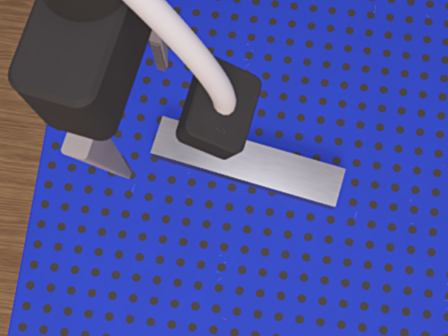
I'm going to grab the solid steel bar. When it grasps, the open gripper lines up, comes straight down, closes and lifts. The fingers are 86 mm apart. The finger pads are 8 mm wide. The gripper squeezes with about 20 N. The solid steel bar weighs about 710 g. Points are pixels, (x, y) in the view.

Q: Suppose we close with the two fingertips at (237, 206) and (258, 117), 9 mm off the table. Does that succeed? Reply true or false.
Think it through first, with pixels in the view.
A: Way in: clear.
The fingers overlap it by 6 mm from their tips.
Width at the pads: 36 mm
Once gripped, the pads press on it head-on.
Weight: about 710 g
Center of mass: (247, 163), 1 mm horizontally from the middle of where it's gripped
The pads can hold that.
Answer: true
